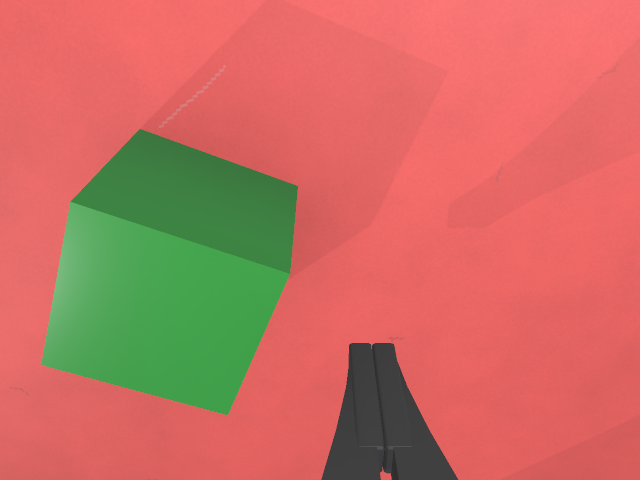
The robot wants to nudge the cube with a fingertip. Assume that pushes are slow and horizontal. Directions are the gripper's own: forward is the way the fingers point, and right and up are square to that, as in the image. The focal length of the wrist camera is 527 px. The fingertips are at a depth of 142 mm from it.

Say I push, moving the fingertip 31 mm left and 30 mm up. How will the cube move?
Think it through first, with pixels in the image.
The push goes from [370, 354] to [249, 260].
In the image, it goes mostly left.
The center of mass is at [182, 266]. Projected to the push's height, it's at [171, 293].
The push's line passes above the center of mass.
Pushing left, above the center of mass, turns it counterclockwise.
Answer: It slides, and turns counterclockwise by about 25° (seen from above).
